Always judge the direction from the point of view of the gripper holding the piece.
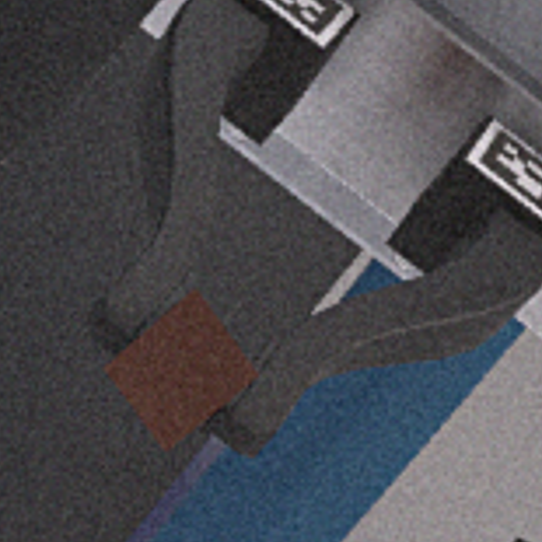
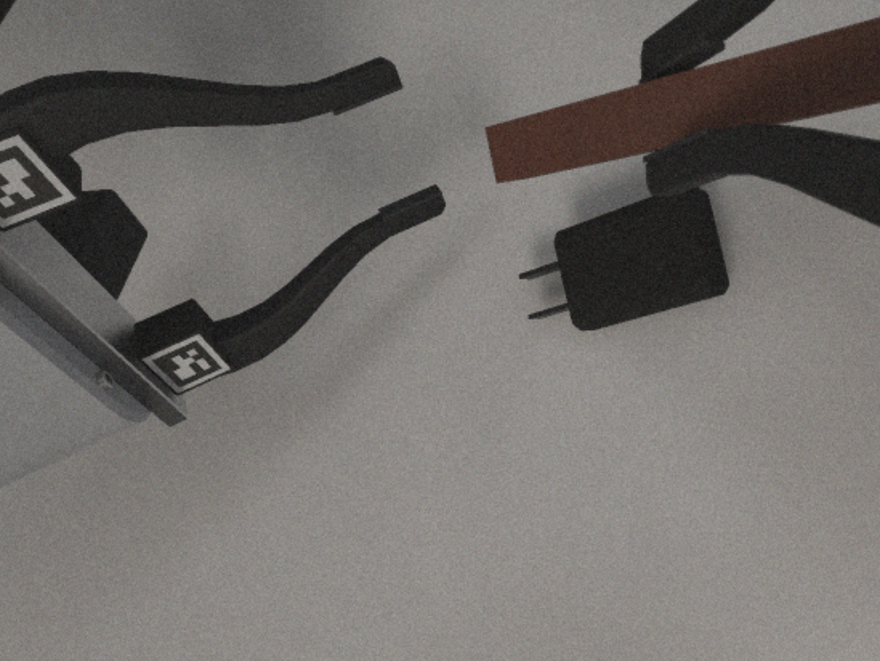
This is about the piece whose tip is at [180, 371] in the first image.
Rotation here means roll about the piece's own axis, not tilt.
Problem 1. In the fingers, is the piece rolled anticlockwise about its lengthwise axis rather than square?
yes
